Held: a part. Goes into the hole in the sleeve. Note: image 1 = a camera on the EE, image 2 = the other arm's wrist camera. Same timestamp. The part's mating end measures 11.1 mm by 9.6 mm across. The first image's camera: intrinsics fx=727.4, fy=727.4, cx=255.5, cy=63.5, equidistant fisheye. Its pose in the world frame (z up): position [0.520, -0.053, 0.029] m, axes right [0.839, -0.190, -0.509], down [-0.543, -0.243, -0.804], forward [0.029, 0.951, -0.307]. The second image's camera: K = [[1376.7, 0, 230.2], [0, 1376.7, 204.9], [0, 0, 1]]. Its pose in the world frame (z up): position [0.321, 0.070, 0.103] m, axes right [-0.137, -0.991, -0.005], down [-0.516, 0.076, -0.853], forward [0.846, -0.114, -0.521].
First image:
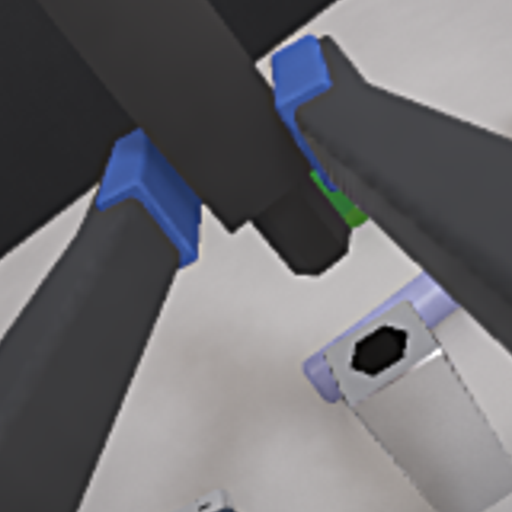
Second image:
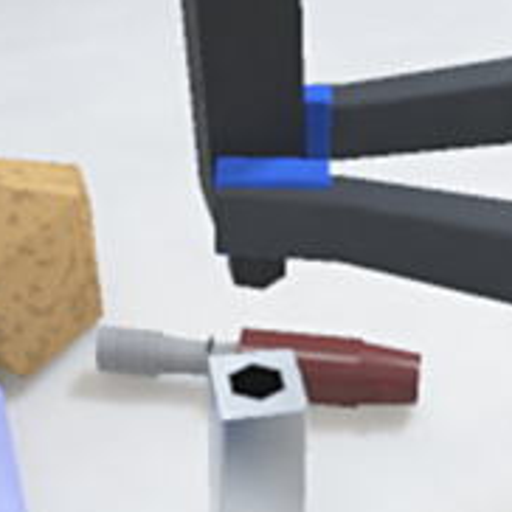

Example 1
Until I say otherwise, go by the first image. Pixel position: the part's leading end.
[324, 253]
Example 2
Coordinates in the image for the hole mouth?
[379, 350]
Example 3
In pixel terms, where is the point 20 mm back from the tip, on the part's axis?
[246, 155]
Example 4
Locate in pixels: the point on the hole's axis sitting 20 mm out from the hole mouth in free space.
[323, 270]
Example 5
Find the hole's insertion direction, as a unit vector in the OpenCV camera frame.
[0.51, 0.80, 0.31]
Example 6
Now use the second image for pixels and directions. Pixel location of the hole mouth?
[256, 381]
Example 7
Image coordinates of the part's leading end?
[256, 272]
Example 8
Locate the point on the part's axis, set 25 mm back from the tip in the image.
[249, 153]
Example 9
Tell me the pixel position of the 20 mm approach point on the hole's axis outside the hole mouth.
[256, 291]
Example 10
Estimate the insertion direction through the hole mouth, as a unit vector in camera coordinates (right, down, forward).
[0.01, 0.85, 0.52]
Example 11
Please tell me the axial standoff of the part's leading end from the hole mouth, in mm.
22.8
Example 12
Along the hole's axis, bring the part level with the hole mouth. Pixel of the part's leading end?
[256, 376]
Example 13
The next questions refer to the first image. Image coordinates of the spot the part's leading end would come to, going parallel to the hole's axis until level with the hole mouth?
[387, 345]
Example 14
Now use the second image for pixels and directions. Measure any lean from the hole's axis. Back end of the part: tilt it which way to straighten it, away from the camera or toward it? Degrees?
Away from the camera, 5°
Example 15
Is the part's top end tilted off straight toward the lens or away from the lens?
Toward the lens, 5 degrees.
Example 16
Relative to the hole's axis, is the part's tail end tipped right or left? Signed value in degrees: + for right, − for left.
-3
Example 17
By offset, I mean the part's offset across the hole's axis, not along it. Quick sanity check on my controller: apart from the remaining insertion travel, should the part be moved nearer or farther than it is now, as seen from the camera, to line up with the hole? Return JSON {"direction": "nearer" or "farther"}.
{"direction": "nearer"}
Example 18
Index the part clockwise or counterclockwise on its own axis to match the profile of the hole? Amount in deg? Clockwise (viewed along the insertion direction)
4° clockwise
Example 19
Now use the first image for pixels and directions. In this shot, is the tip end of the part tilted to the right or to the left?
It's tilted to the right.
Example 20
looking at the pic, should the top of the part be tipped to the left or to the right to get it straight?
right
